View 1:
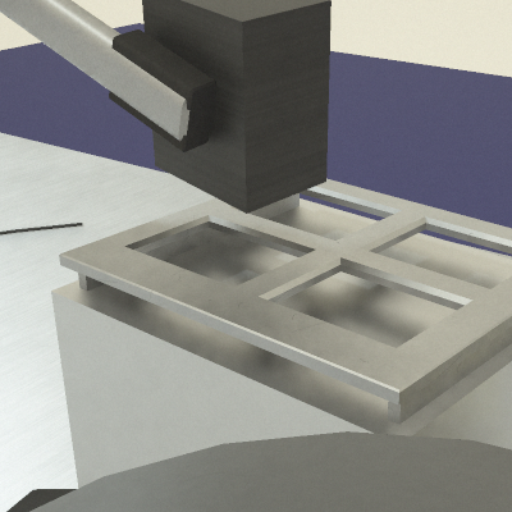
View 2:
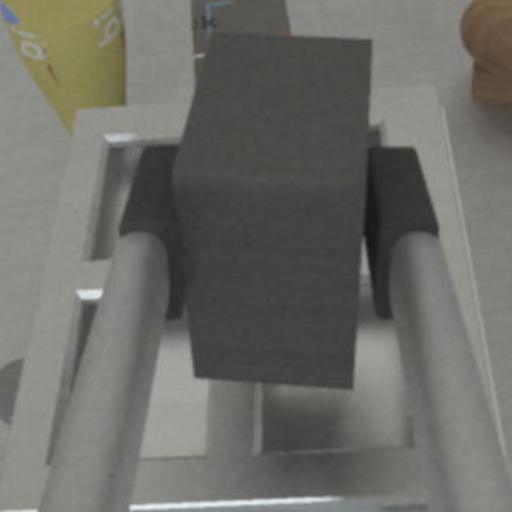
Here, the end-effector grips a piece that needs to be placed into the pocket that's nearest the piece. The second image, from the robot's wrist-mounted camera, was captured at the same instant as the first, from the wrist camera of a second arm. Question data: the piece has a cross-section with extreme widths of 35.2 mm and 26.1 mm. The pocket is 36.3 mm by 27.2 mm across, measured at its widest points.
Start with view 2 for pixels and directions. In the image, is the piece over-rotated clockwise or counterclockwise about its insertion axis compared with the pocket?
clockwise
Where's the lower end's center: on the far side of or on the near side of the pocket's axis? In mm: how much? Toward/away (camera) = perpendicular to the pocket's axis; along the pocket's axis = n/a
far side, 0.8 mm
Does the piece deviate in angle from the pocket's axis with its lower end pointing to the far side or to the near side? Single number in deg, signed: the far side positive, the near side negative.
-5
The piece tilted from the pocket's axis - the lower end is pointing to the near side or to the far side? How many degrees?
near side, 5°
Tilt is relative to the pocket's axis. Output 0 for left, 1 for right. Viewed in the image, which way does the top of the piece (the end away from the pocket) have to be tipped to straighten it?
0
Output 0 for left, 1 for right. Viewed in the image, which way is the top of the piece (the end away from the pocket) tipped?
1
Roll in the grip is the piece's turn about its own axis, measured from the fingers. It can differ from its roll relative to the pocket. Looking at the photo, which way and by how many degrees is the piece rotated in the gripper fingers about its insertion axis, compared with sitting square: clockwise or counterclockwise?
clockwise, 6°
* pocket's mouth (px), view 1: (220,247)
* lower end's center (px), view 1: (240,173)
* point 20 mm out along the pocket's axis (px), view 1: (216,172)
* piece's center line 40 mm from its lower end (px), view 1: (235,13)
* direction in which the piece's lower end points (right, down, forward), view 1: [-0.04, 0.83, 0.55]
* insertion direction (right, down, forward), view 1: [-0.01, 0.89, 0.45]
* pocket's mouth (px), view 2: (333,357)
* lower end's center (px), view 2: (283,303)
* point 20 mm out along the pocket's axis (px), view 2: (327,293)
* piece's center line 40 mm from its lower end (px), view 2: (281,124)
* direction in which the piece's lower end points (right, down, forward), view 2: [0.01, 0.76, 0.65]
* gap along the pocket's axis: 17.6 mm
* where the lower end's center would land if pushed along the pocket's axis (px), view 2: (291,359)
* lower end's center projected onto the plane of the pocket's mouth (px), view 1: (242,239)
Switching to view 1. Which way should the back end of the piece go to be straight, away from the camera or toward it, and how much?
Away from the camera, 7 degrees.
